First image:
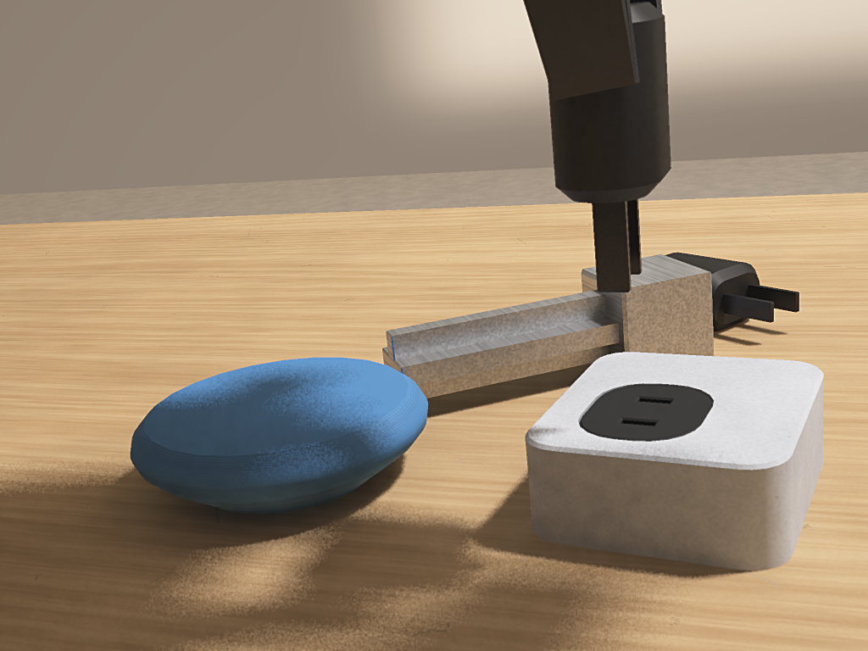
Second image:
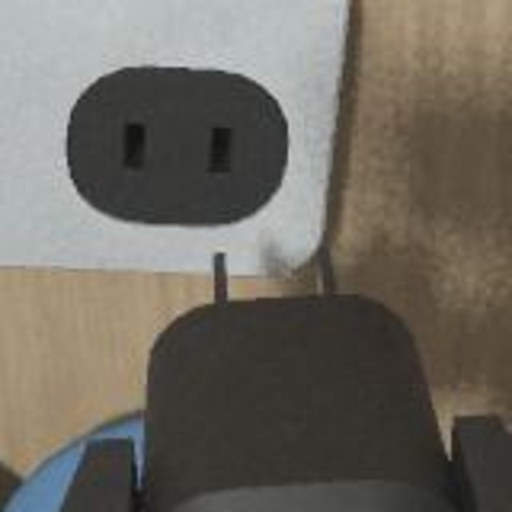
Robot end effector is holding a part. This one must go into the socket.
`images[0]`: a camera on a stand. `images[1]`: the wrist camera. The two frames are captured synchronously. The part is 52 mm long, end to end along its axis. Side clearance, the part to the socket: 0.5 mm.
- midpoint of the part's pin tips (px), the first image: (620, 282)
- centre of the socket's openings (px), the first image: (646, 410)
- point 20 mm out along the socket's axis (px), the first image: (641, 322)
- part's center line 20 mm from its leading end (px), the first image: (614, 182)
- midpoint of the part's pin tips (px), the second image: (271, 270)
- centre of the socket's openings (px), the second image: (178, 150)
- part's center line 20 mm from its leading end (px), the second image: (282, 367)
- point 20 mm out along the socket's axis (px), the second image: (176, 216)
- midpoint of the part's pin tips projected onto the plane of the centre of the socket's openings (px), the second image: (259, 155)
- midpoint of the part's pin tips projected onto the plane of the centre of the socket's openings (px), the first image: (628, 431)
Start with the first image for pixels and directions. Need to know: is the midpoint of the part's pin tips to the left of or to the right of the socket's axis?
left
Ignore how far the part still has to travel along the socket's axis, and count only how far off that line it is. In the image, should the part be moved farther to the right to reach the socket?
Yes
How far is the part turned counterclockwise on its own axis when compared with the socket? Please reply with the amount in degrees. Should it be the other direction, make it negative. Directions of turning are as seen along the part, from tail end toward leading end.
+7
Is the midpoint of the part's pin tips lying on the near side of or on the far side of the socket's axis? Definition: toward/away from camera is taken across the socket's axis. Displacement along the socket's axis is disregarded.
near side
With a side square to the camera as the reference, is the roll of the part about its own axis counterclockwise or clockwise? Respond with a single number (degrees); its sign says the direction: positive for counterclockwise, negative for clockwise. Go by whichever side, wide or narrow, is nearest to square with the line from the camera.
-11
